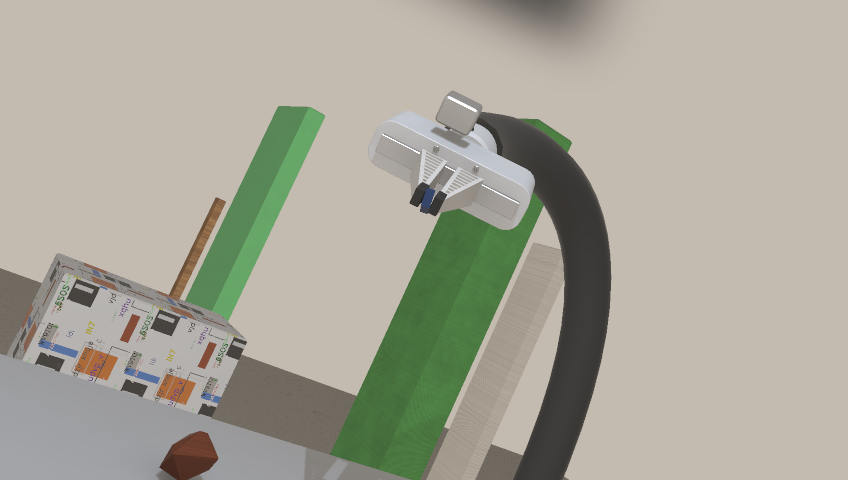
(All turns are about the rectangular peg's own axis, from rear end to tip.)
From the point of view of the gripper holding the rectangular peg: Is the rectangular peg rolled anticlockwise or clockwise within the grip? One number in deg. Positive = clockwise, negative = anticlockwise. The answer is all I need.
+8.0
